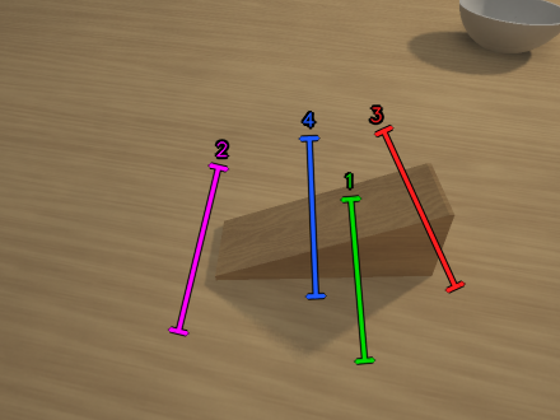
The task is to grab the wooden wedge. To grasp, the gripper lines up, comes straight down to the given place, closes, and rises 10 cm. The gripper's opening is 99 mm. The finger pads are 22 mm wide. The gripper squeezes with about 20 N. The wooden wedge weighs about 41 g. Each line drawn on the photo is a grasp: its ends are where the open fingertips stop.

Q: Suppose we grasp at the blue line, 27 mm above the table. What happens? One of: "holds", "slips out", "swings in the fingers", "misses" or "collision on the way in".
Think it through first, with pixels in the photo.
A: Open fingertips: (309, 138) and (315, 296)
Way in: clear.
Between the pads: nothing. They close 4 mm short of it.
Answer: misses
